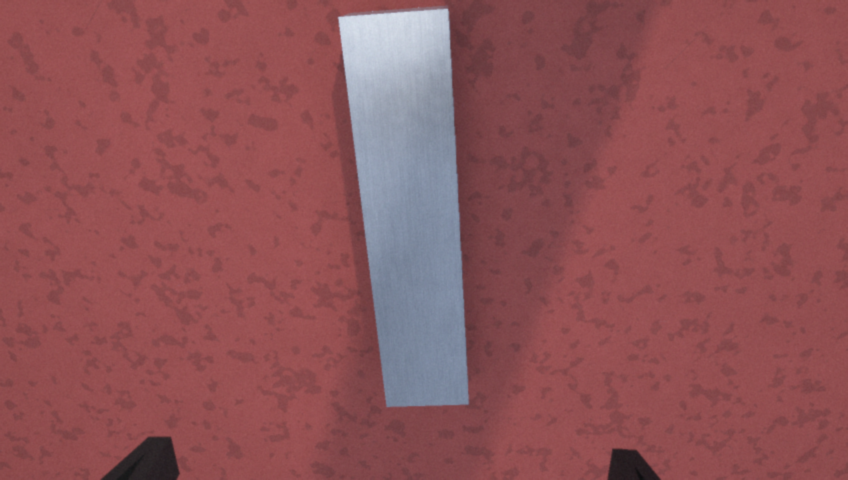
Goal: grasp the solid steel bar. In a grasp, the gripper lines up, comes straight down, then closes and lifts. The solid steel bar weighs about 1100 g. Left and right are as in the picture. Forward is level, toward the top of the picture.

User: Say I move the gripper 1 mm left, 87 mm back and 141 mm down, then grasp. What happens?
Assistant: It swings in the fingers, since they grip too far from its center of mass.

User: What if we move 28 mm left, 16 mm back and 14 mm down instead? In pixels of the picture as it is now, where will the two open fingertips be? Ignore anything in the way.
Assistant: (88, 460) and (446, 470)

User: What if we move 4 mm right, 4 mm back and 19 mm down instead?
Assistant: (234, 406) and (602, 415)
